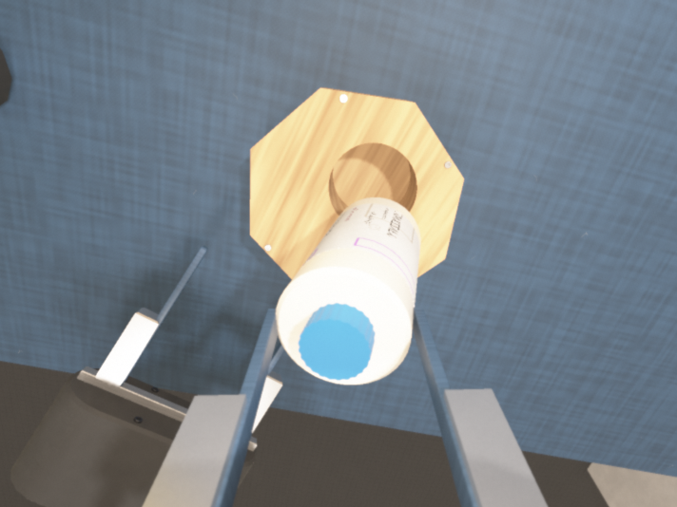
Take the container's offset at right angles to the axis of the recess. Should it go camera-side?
Yes.
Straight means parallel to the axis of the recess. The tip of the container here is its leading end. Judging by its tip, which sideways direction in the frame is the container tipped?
Right
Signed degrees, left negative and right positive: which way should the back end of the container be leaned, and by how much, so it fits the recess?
+9.4°
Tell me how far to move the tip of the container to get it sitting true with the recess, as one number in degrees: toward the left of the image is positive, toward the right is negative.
9.4°
